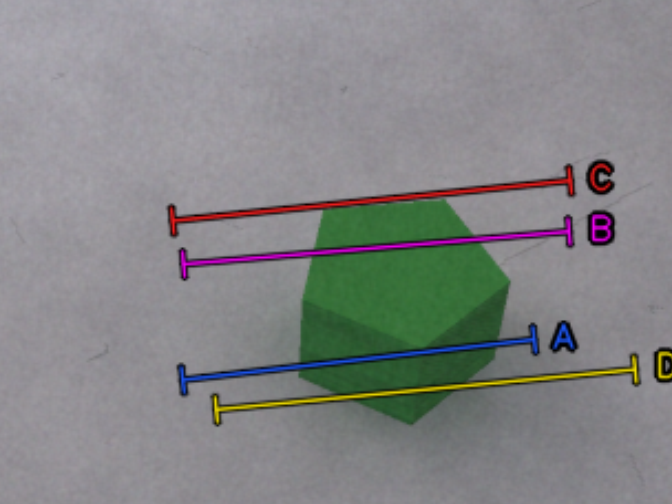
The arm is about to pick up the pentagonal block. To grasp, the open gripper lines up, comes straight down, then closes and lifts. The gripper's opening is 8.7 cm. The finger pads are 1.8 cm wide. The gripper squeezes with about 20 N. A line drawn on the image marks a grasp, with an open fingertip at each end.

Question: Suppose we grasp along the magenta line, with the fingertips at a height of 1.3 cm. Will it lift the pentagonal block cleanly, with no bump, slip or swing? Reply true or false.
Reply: true
